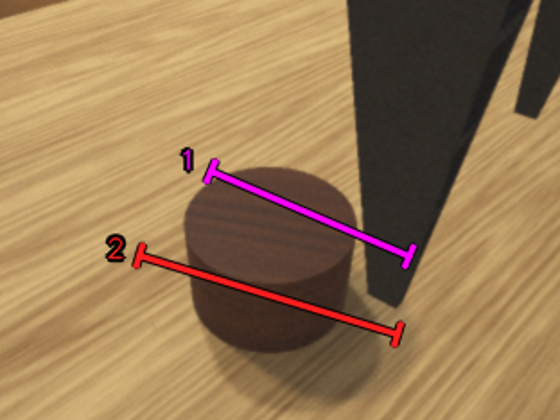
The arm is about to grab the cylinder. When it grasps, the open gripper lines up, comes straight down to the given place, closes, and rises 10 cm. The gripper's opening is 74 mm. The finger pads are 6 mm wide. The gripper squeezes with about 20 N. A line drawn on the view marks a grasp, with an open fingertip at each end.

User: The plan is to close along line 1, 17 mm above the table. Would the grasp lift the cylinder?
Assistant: No.
